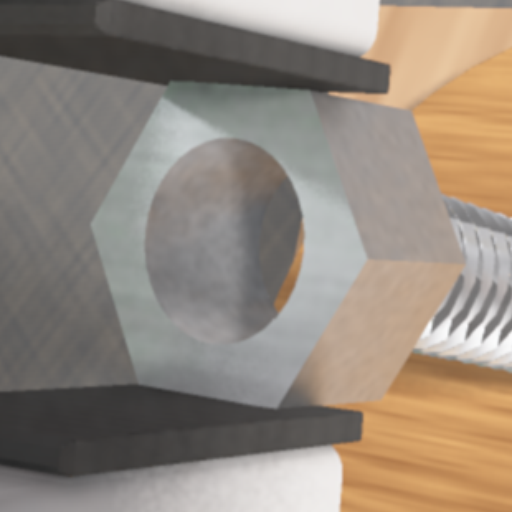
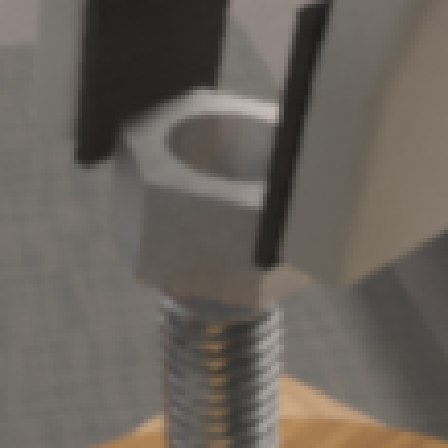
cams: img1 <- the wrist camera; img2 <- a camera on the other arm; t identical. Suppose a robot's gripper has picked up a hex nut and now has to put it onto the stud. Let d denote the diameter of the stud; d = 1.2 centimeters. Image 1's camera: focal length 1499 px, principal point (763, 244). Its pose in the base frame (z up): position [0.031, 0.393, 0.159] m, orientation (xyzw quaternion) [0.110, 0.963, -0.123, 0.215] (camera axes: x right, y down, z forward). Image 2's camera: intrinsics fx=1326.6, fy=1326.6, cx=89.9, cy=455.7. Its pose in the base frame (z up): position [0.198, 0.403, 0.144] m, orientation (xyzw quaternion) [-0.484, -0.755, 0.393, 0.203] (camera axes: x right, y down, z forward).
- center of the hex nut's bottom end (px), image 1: (332, 247)
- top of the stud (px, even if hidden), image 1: (372, 258)
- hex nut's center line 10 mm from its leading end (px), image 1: (224, 241)
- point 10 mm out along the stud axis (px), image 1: (268, 230)
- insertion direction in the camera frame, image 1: [0.44, 0.19, 0.88]
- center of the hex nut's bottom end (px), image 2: (220, 244)
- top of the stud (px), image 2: (219, 285)
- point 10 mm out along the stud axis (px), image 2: (218, 189)
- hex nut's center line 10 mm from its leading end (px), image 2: (236, 148)
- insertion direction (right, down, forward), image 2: [0.07, 0.79, 0.61]
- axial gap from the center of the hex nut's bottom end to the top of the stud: 4 mm
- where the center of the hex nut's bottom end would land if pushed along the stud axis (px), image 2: (221, 284)
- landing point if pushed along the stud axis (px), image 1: (374, 258)

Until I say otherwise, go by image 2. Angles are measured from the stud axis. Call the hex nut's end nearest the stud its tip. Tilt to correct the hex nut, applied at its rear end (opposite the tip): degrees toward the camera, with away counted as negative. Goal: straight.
-3°

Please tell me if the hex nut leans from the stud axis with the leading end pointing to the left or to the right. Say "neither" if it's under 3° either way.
left

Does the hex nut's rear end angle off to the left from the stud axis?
no

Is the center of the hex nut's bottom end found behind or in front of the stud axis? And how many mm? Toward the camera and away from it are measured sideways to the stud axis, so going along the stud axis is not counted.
0 mm
